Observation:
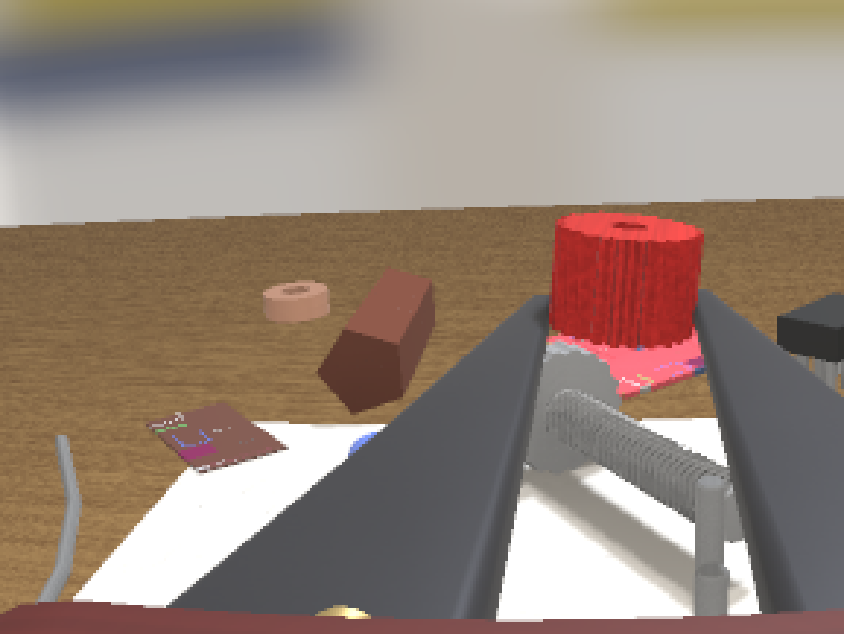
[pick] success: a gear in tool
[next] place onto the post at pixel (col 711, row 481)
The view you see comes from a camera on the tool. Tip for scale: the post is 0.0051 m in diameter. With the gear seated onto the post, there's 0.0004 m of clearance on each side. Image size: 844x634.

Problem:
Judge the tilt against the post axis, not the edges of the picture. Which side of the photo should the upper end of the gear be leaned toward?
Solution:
The left.

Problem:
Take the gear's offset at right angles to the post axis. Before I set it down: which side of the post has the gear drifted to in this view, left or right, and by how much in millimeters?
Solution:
Left, 14.6 millimeters

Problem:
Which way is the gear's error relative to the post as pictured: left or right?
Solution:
Left
